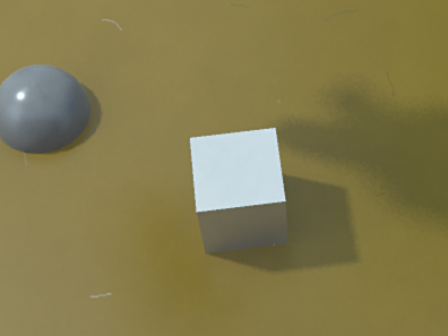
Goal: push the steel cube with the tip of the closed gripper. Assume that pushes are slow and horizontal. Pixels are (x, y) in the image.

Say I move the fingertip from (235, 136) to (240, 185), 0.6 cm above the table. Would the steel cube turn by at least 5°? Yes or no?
No
